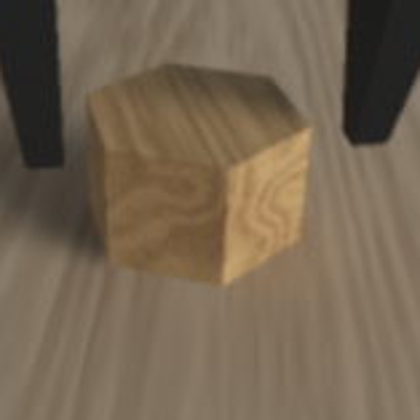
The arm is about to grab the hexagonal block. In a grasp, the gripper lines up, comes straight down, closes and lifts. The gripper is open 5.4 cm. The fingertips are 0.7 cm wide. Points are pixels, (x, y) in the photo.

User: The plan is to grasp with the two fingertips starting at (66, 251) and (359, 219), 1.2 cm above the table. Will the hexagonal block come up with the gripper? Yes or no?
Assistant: No
